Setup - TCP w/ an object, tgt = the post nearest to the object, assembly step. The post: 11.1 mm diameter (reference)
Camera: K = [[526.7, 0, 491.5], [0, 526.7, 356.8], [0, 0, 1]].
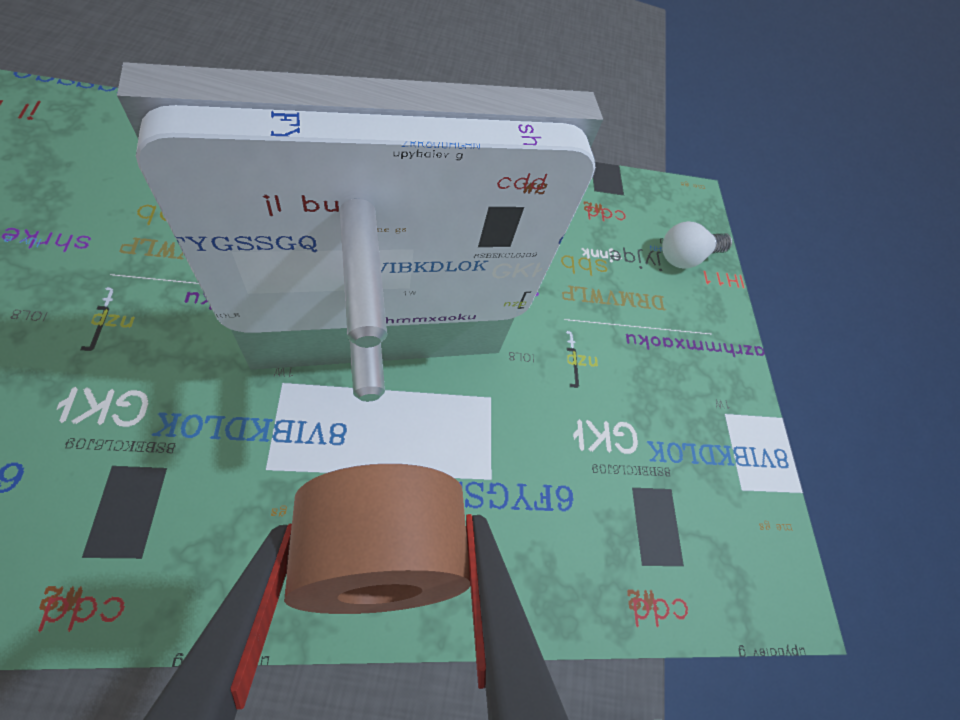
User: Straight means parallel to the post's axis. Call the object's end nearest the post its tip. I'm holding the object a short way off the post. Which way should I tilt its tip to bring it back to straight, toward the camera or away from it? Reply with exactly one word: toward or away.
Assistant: toward
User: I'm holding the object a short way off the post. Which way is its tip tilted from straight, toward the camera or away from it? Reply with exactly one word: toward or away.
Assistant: away
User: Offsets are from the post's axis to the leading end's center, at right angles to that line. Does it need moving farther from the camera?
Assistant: Yes.
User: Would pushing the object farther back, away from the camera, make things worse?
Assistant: No
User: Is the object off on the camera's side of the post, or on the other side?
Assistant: the camera's side
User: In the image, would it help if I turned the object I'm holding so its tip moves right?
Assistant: No
